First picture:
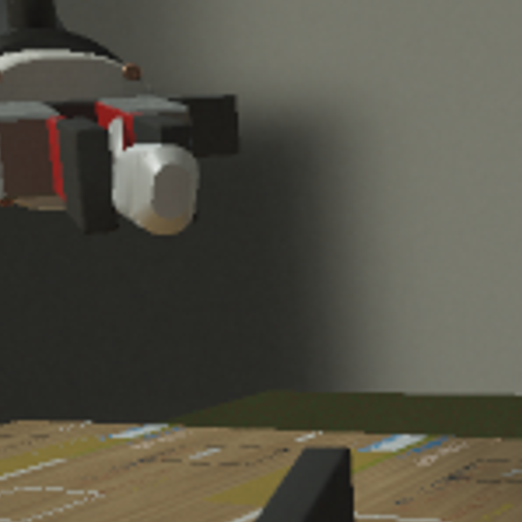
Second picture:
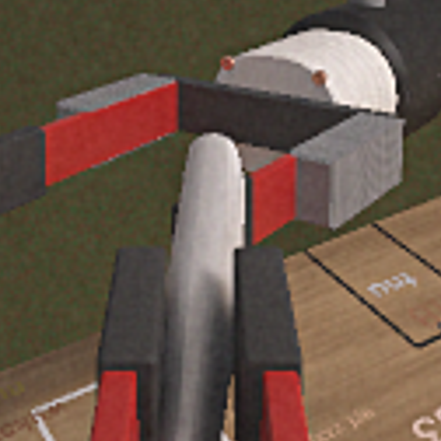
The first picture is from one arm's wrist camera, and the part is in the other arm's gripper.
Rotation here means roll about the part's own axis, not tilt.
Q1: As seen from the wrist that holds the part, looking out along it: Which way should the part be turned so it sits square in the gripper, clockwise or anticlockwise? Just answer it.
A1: Clockwise
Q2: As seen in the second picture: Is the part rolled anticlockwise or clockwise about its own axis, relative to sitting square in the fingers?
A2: Anticlockwise
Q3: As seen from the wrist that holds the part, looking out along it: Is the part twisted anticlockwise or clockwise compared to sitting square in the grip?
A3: Anticlockwise
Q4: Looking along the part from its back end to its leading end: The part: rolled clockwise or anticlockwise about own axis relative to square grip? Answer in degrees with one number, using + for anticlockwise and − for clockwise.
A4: 13
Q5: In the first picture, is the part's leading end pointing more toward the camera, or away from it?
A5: Toward
